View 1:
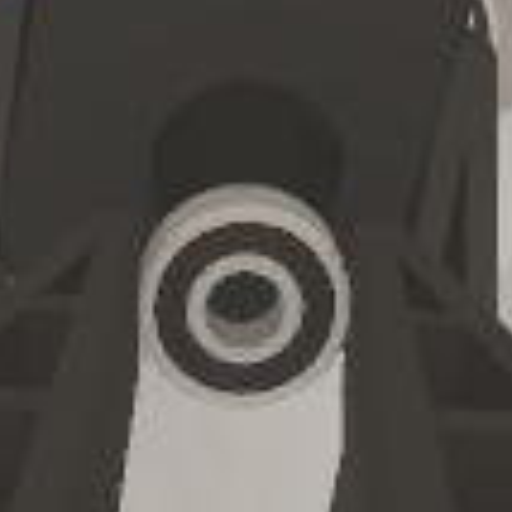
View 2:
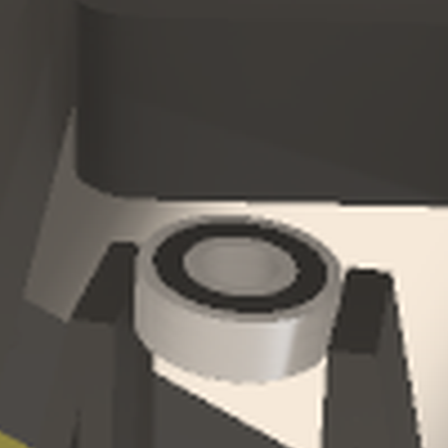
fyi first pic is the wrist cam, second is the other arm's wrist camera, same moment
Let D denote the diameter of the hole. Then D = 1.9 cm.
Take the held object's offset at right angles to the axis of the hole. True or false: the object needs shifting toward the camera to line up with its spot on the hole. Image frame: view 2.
False
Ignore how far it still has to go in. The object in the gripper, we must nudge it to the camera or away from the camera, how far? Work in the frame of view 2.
Away from the camera, 6 mm.
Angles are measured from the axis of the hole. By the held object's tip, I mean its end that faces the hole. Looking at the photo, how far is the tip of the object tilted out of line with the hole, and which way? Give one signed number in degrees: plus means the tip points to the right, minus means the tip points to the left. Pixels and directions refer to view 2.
3°
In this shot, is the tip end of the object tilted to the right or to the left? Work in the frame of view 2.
It's tilted to the right.
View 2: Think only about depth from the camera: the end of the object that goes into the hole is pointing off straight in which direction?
Toward the camera
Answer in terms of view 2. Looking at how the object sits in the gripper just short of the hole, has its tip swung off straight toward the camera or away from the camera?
Its tip has swung 4° toward the camera.
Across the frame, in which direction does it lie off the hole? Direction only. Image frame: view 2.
left
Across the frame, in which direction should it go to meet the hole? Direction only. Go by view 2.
right
